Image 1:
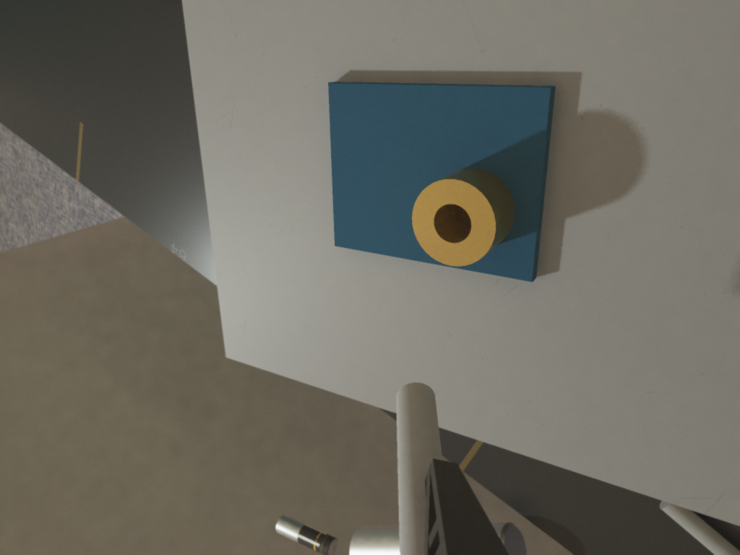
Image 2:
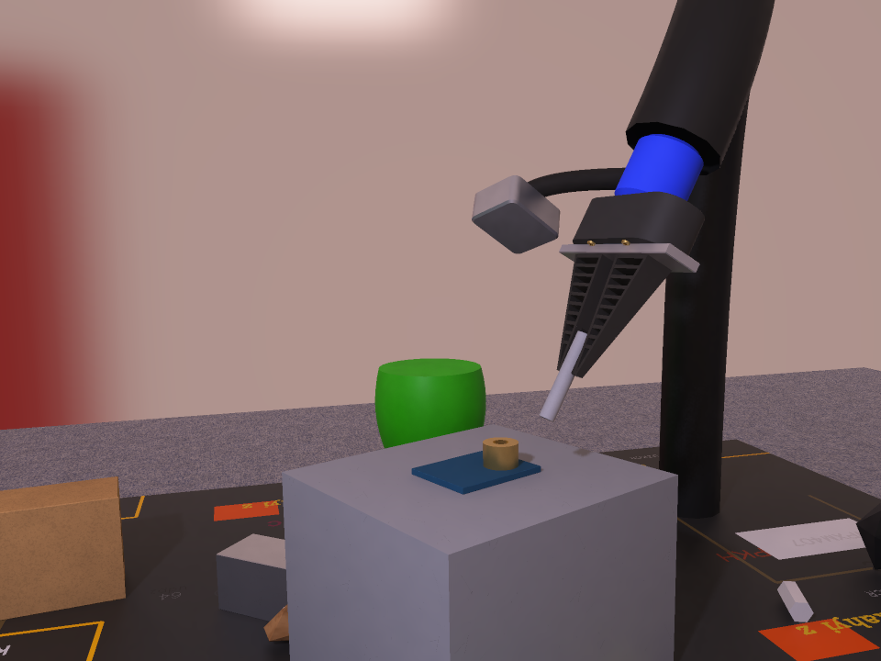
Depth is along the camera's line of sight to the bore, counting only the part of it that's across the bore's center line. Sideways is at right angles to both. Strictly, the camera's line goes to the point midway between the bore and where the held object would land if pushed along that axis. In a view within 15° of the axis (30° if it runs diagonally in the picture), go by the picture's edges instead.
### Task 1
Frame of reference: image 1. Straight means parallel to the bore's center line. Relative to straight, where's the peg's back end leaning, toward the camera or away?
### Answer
It's leaning toward the camera.

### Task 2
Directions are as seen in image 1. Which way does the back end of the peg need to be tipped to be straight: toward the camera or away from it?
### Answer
The back end needs to be tipped away from the camera.

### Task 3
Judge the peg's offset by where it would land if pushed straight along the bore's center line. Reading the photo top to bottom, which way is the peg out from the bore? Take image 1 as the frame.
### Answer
Toward the bottom

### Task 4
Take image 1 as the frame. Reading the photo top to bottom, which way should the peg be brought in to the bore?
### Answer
Toward the top

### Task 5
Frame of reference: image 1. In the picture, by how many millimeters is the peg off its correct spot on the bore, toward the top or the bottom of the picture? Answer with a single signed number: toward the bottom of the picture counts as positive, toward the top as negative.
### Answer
+25 mm

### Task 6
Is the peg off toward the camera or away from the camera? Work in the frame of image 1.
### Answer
away from the camera

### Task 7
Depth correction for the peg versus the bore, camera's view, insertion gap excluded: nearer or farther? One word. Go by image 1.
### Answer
nearer

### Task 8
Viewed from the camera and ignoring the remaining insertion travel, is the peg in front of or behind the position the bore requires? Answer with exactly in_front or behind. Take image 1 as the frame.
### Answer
behind

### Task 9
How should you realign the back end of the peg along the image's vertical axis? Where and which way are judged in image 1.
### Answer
Tilt it up

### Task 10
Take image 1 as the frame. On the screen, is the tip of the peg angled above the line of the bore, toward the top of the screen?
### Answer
Yes
